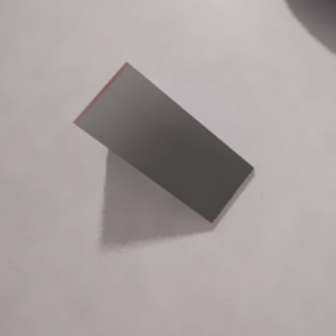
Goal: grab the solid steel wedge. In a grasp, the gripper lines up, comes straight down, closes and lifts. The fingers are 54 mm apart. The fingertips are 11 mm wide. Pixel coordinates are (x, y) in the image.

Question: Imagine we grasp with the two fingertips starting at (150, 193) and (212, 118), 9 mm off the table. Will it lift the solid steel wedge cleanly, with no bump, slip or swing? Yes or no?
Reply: Yes
